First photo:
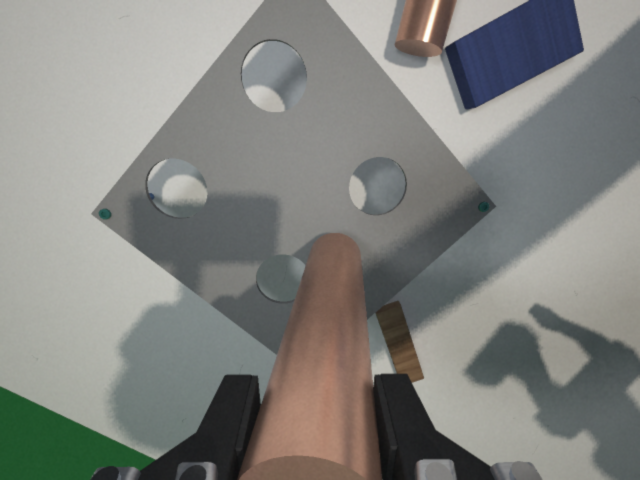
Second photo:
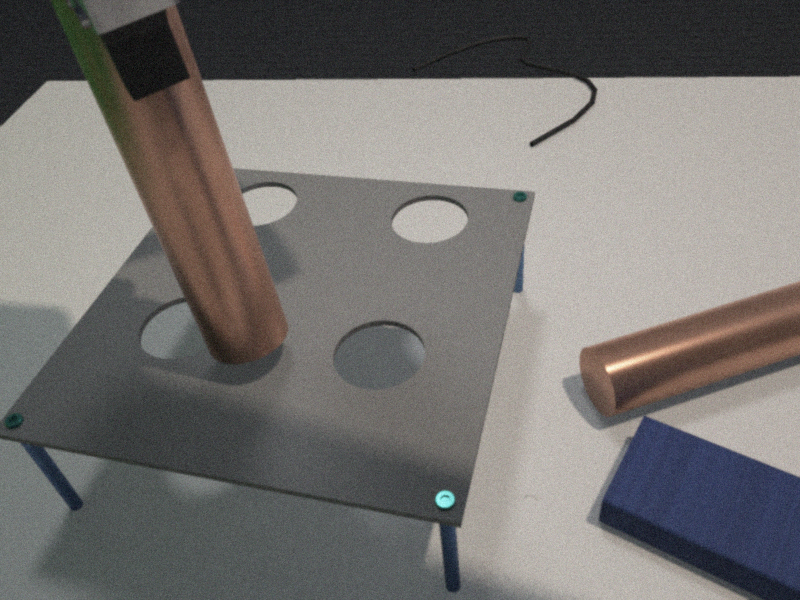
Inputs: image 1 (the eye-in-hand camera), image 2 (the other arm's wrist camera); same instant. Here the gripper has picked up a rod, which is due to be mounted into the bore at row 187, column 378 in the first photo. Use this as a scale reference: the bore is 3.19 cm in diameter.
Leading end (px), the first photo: [335, 257]
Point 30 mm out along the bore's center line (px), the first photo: [393, 196]
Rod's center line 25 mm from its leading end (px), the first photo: [332, 277]
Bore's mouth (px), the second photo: [378, 353]
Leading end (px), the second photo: [248, 336]
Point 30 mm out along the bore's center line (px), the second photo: [368, 290]
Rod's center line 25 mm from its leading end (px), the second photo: [224, 277]
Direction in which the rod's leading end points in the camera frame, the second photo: [0.18, 0.78, 0.60]
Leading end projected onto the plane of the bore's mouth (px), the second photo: [255, 355]
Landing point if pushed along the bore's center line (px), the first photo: [333, 250]
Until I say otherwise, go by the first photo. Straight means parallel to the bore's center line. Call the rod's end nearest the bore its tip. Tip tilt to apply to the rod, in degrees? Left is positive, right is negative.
+8°
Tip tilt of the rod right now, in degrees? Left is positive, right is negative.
-8°
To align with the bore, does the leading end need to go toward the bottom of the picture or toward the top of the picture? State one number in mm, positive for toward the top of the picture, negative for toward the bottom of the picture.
36.5
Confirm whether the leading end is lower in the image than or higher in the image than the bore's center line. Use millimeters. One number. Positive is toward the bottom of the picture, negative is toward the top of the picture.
36.5
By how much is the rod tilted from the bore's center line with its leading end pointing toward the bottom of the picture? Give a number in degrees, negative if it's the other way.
-1
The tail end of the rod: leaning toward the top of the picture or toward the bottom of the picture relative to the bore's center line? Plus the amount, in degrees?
1° down
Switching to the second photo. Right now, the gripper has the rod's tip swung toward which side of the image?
Right
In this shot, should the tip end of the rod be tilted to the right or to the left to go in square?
It should be tilted to the left.
